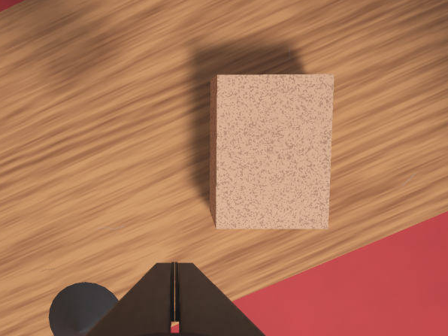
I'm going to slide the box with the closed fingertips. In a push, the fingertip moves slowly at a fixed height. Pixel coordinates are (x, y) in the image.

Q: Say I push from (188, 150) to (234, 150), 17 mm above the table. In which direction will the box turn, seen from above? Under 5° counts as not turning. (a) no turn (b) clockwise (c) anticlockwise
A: a
